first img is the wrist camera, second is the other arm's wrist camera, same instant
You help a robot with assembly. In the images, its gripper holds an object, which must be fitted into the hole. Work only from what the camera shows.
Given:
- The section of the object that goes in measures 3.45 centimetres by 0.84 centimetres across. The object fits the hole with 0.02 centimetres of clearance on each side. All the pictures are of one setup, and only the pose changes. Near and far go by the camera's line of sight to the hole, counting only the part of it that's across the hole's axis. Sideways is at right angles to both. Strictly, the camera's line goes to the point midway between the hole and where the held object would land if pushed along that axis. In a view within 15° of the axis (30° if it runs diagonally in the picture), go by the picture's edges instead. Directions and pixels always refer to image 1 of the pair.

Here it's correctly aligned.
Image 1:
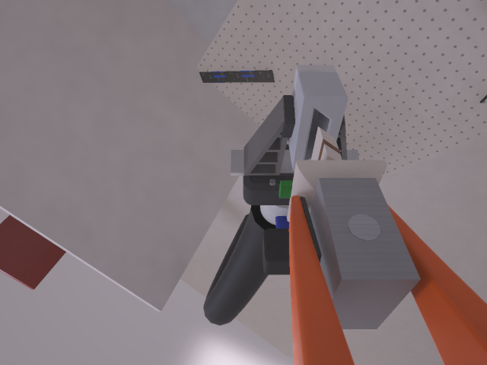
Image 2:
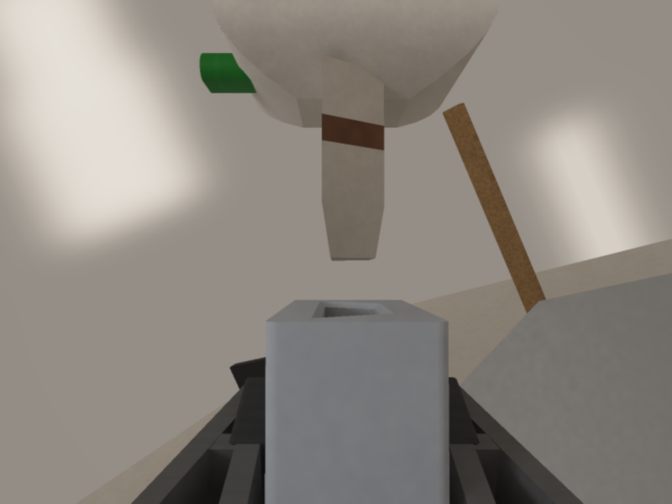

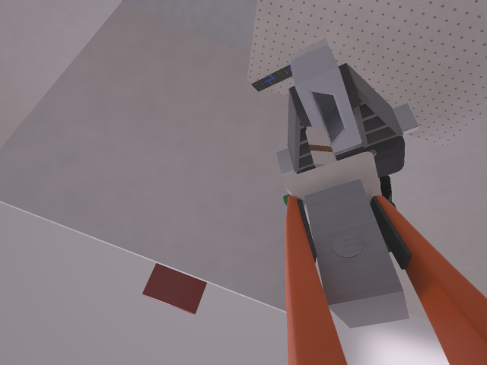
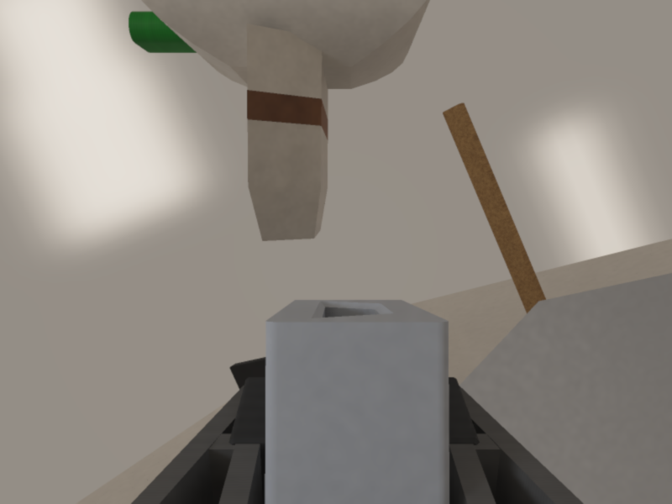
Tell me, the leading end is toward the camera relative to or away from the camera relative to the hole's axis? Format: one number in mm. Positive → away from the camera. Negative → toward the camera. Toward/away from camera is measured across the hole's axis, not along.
3.8
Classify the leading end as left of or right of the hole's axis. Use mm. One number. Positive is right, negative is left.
-8.1
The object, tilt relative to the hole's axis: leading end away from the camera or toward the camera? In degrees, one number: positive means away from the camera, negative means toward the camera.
-8
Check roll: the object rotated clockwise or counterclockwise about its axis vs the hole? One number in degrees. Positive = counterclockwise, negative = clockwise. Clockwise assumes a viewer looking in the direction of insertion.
-1

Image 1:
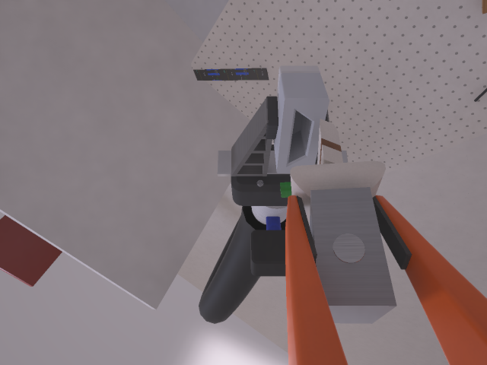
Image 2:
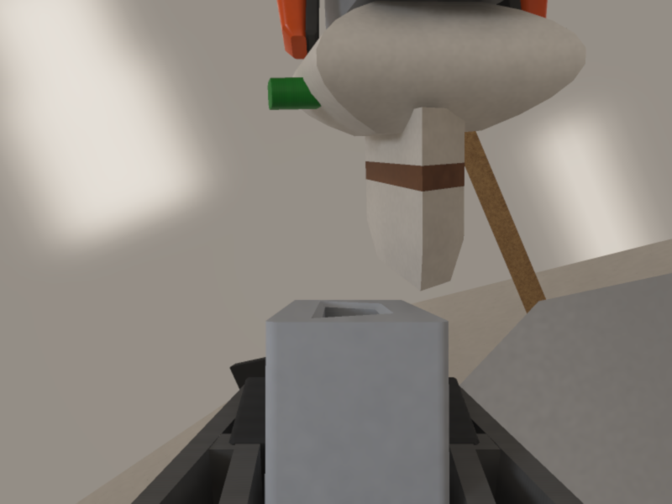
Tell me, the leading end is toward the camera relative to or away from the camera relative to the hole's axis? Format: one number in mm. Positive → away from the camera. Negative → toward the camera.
-3.2
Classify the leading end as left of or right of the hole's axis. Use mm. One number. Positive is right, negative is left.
12.5
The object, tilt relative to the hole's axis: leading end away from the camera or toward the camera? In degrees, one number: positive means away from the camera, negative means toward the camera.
-11
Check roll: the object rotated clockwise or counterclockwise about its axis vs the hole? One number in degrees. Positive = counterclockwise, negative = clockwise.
9

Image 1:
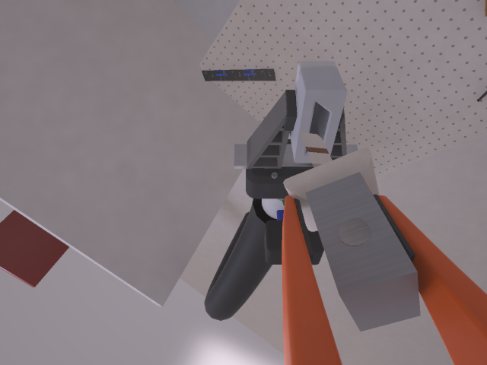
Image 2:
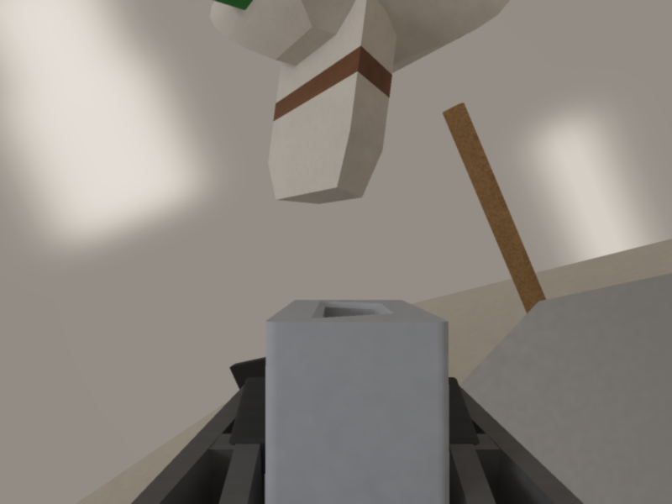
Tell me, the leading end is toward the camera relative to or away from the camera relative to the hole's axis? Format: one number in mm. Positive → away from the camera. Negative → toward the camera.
-3.4
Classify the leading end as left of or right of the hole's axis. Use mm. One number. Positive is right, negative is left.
-3.9
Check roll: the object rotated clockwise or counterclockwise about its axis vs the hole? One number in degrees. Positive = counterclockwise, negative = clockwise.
25

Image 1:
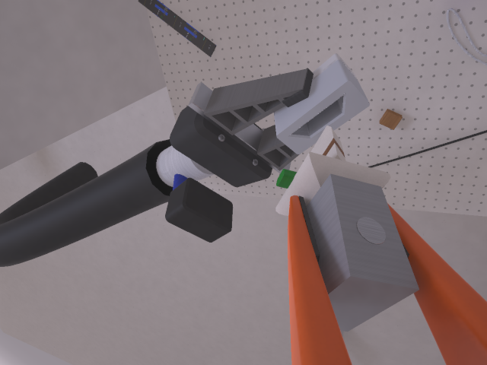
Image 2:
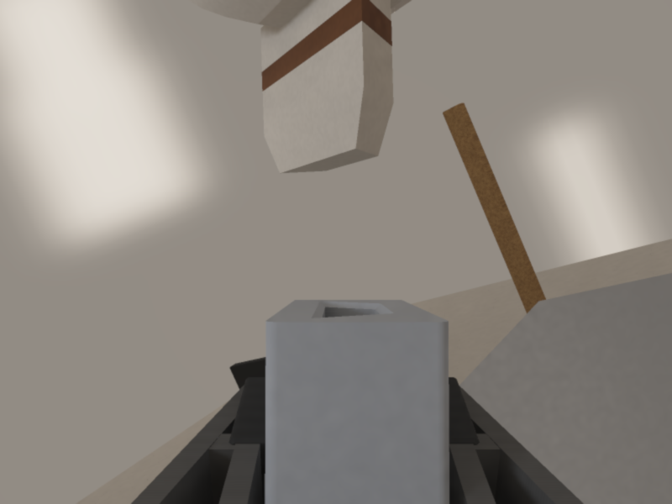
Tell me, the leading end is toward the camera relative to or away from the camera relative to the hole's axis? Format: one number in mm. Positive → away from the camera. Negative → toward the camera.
-1.7
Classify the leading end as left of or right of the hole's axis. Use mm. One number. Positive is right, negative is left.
-3.8
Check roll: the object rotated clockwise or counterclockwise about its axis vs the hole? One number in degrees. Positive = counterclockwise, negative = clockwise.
27
